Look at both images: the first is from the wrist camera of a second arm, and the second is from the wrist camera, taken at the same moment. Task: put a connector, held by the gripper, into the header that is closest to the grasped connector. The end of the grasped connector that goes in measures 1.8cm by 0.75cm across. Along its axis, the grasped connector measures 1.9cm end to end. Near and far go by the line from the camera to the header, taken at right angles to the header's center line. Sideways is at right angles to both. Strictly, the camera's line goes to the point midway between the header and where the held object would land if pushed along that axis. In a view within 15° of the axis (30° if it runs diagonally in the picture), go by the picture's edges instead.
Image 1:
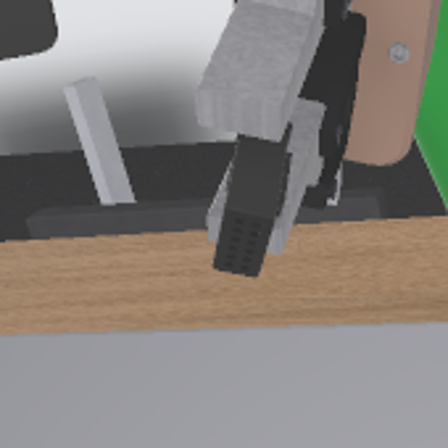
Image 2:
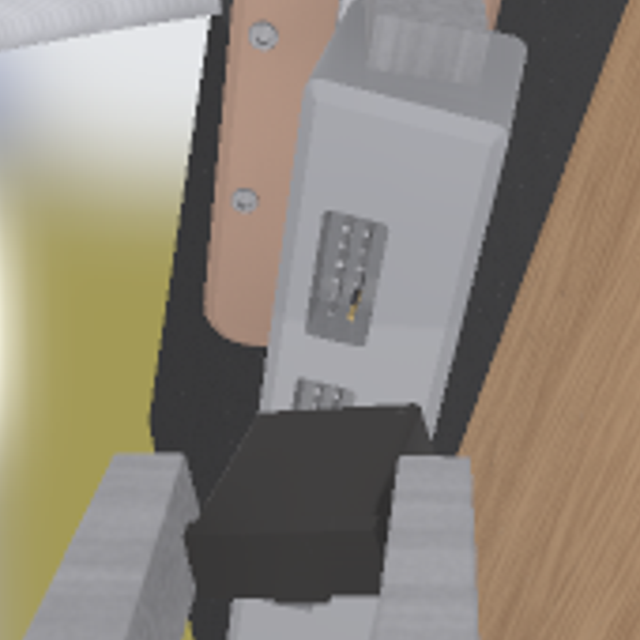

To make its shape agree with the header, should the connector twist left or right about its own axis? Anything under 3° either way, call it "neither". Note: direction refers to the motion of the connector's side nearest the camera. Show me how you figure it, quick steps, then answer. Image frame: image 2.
Across its leading end, its midline runs from (267, 439) to (429, 431)
Matched to the header, that would run from (334, 496) to (360, 368)
So it's rolled about 65° right
So: Left

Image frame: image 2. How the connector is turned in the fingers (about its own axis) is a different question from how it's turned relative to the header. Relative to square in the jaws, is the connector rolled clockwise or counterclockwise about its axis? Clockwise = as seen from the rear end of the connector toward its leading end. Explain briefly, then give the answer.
Across its leading end, its midline runs from (267, 439) to (429, 431)
Square in the fingers, that would run from (264, 426) to (431, 444)
So it's rolled about 11° counterclockwise
So: Counterclockwise

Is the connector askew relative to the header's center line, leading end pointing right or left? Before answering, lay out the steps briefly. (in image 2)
Leading end at (347, 435)
10 mm back along its center line: (316, 498)
If it were straight, that would be at (326, 501)
The difference has a component of 10.3 px left
At about 10.4 px/mm, that's 10.3 / 10.4 = 1.0 mm
Its rear end leans asin(1.0 / 10) = 6° that way, so its leading end points right
So: Right

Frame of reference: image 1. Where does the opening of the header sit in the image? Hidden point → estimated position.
(190, 357)

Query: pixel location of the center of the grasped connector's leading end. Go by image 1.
(242, 245)

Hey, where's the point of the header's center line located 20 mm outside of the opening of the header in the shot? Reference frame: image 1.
(218, 248)

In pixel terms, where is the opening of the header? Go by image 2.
(345, 281)

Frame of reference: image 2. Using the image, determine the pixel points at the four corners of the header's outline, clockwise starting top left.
(323, 208), (389, 225), (365, 348), (303, 333)

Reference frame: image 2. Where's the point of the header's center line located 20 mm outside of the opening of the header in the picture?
(308, 382)

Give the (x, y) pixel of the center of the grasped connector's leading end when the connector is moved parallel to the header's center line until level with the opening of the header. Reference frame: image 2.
(388, 299)

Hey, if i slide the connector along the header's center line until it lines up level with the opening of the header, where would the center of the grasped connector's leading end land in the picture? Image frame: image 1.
(211, 378)
